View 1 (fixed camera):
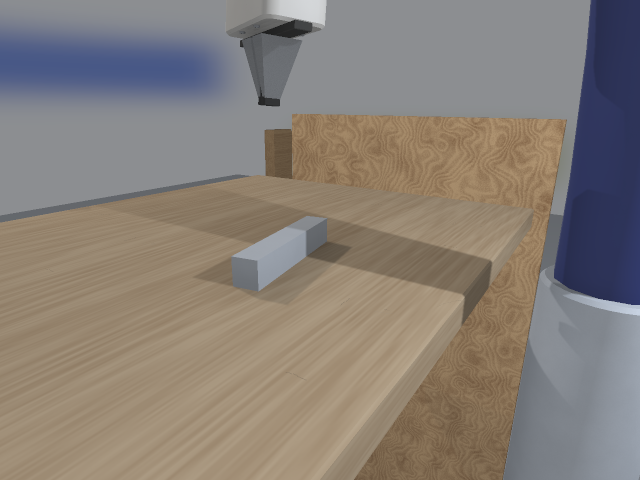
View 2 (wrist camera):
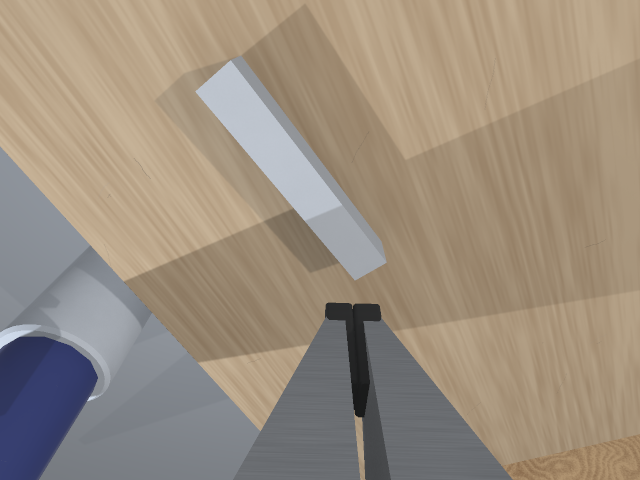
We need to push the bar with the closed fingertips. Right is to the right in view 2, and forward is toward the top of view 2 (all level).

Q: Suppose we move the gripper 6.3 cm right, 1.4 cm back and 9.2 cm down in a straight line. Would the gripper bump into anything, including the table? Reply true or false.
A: false
